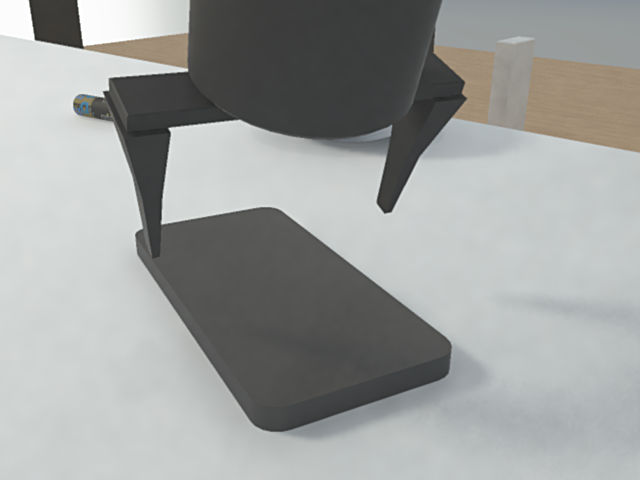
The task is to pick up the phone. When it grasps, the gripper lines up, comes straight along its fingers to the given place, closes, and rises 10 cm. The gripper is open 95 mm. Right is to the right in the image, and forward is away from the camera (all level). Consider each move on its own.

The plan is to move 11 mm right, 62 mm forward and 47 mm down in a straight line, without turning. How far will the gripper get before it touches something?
About 46 mm

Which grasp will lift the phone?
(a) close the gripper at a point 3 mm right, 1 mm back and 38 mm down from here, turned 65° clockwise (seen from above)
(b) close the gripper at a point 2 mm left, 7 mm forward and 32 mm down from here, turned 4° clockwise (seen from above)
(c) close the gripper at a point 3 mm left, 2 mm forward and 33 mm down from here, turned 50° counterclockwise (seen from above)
(b)

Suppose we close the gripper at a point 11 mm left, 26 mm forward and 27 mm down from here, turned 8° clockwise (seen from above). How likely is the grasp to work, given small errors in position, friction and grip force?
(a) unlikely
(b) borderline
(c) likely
b

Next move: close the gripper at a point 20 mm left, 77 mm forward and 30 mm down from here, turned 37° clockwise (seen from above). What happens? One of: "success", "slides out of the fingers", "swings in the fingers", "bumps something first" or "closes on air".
slides out of the fingers

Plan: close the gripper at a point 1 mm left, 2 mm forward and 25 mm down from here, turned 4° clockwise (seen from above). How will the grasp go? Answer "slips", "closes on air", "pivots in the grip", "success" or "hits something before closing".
closes on air

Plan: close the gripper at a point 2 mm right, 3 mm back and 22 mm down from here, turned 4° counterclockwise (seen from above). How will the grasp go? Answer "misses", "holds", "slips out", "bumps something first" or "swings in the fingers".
misses

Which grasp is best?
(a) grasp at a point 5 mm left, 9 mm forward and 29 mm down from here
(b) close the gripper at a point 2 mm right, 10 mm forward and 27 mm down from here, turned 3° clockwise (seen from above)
(a)

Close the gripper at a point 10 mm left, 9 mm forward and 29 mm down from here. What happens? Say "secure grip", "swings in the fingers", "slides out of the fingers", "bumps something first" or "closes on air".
secure grip
